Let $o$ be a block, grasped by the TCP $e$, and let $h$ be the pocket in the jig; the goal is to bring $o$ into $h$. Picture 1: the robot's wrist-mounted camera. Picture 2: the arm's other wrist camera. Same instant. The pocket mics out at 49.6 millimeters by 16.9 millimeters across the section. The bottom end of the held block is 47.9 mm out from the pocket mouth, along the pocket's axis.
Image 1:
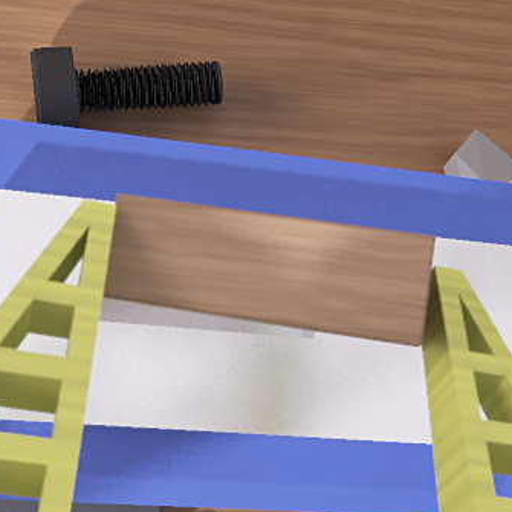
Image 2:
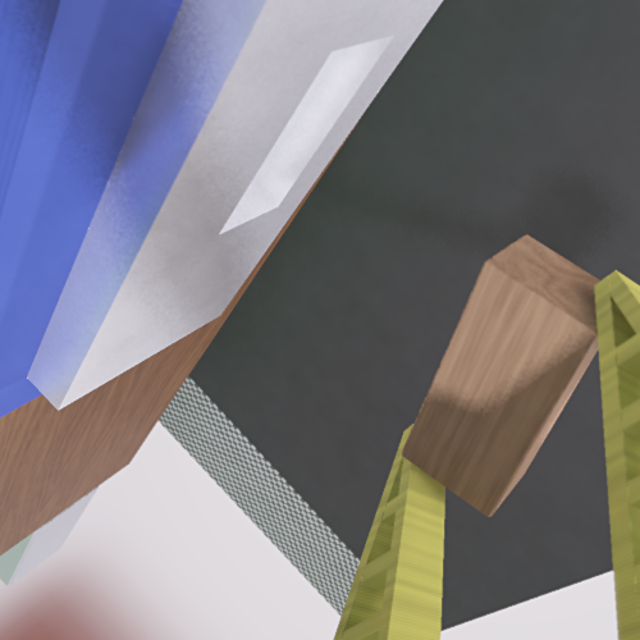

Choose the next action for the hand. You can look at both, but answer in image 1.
Tilt the block's rear end 20 degrees right, pivoting on its leading end. Twist it 4 degrees counterclockwise, as seen from its rear end. Shift the block 5 mm left. Then guide it straight in.

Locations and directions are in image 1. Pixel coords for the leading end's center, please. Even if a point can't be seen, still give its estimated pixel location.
[281, 279]

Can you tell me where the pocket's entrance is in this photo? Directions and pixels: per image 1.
[209, 291]

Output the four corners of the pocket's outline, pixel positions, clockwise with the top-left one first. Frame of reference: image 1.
[101, 243], [319, 265], [314, 338], [93, 320]

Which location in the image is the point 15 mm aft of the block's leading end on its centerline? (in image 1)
[270, 271]

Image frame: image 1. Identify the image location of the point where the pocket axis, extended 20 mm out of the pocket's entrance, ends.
[225, 286]

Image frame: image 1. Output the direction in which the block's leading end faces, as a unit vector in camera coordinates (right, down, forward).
[0.13, 0.14, 0.98]

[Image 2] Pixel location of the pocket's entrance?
[300, 141]

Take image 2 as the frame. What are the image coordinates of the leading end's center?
[459, 349]

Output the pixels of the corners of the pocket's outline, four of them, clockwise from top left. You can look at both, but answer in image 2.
[331, 51], [394, 35], [278, 206], [218, 234]

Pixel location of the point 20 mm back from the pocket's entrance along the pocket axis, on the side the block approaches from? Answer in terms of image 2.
[373, 224]

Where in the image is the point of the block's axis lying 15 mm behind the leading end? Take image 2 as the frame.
[523, 392]

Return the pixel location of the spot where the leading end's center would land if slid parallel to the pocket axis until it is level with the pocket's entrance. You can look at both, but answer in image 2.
[289, 158]

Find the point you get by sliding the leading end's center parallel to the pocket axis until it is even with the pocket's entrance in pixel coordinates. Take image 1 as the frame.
[231, 293]
